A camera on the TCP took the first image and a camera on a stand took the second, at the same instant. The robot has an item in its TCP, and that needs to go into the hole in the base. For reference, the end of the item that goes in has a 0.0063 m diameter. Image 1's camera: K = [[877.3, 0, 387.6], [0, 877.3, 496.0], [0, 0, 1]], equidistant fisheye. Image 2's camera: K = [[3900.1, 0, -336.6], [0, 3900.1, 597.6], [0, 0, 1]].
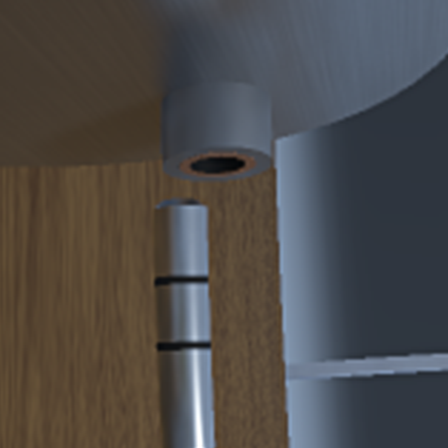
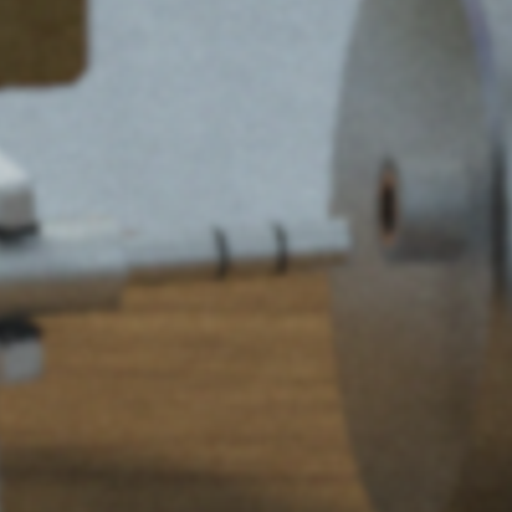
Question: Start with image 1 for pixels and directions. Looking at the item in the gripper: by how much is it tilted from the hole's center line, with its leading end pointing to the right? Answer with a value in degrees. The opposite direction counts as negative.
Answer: 1
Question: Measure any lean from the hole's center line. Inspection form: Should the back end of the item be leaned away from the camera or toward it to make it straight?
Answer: The back end should be leaned 6° toward the camera.
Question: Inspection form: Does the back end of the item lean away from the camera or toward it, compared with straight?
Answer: The back end leans 6° away from the camera.
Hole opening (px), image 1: (217, 165)
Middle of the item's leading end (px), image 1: (179, 201)
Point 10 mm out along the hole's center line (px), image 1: (220, 246)
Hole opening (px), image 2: (388, 209)
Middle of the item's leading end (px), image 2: (349, 243)
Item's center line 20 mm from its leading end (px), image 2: (191, 256)
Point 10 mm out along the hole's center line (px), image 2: (307, 210)
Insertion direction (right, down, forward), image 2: [1.00, -0.02, 0.08]
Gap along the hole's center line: 0.0043 m
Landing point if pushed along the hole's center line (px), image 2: (383, 243)
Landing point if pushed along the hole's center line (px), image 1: (178, 167)
